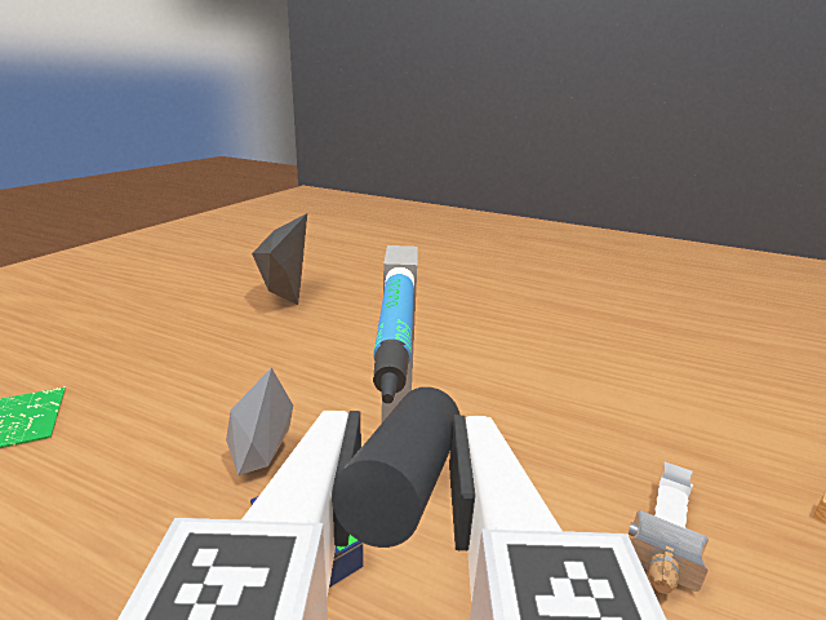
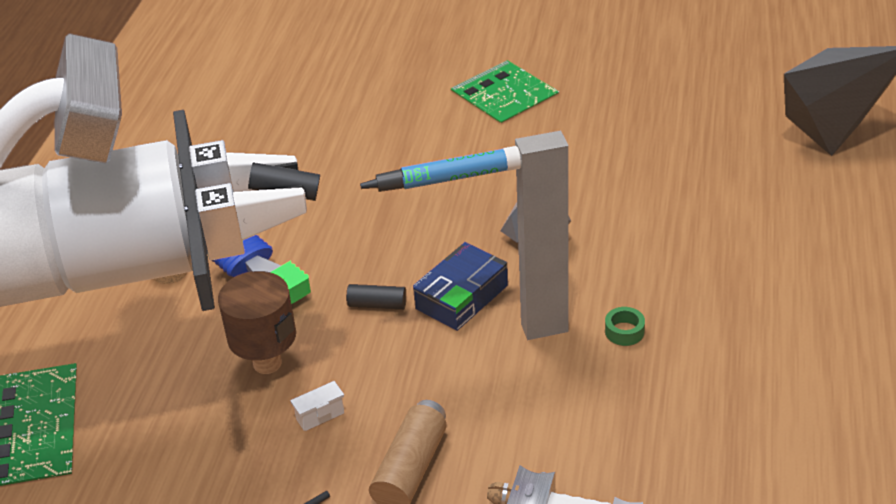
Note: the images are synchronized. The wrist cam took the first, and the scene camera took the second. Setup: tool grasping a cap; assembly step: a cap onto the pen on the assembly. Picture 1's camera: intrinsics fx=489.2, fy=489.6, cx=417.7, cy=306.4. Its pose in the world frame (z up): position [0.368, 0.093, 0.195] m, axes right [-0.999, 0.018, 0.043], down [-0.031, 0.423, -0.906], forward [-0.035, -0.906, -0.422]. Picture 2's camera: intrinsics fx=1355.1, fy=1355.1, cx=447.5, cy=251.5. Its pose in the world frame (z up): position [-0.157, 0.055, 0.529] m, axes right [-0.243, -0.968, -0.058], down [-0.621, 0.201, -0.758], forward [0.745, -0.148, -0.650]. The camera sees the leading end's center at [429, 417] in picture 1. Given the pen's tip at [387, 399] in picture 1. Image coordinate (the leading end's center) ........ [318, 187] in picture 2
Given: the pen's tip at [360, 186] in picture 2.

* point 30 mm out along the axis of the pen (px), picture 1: [378, 489]
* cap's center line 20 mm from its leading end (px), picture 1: [401, 462]
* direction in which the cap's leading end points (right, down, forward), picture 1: [0.25, -0.16, 0.95]
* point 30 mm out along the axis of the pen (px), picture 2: [300, 197]
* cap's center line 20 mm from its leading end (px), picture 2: [276, 180]
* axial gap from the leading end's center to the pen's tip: 21.2 mm
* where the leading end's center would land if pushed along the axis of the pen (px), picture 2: [361, 179]
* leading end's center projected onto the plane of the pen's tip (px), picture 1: [427, 362]
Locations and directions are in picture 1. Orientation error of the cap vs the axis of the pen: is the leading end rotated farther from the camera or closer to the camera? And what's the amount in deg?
14.8° farther
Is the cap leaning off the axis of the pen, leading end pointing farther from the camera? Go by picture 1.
yes
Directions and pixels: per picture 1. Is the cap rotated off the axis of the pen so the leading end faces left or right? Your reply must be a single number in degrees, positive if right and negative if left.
15.1
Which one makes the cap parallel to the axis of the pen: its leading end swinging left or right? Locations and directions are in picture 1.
left
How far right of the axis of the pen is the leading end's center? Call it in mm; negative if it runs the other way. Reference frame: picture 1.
9.5
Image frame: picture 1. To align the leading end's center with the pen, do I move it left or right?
left
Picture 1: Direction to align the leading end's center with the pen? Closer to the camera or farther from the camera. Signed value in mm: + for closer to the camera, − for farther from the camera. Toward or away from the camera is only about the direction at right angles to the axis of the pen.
-11.2
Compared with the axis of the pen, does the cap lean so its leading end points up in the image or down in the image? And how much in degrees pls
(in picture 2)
20.8° down
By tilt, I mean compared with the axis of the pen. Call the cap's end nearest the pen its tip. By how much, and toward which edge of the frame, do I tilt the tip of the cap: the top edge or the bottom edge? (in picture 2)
20.8° toward the top edge
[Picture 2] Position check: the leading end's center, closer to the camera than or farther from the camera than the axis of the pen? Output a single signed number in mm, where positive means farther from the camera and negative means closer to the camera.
-14.4
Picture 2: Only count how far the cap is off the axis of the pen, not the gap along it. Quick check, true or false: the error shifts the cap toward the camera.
True
